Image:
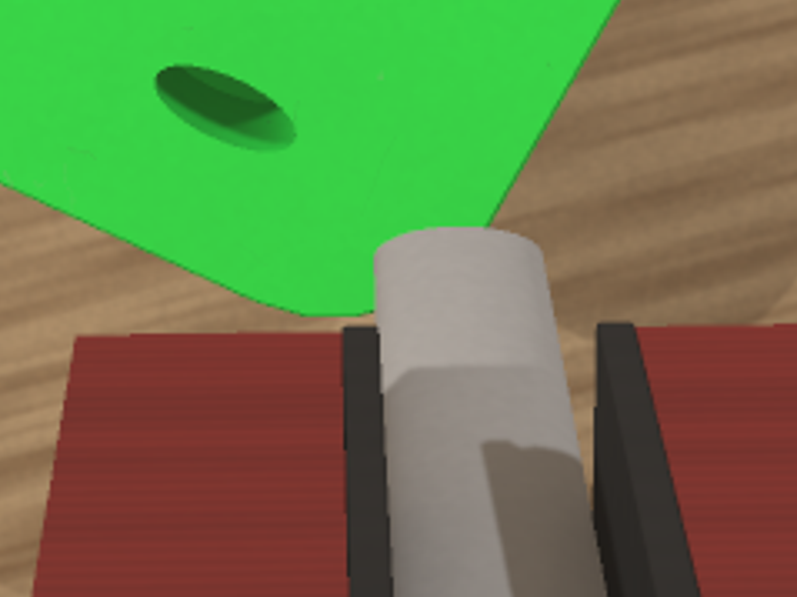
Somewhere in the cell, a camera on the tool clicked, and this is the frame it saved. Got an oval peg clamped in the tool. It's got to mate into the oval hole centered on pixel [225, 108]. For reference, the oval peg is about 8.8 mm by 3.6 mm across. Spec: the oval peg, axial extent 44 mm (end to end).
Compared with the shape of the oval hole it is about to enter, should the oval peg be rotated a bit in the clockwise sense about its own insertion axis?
Yes

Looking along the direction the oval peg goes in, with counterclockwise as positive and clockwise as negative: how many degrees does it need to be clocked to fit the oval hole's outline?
-28°

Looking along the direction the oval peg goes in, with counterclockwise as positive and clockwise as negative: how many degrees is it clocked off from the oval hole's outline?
28°

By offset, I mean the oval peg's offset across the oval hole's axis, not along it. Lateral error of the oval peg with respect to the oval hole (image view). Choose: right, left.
Right

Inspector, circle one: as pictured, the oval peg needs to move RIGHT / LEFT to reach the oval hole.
Left
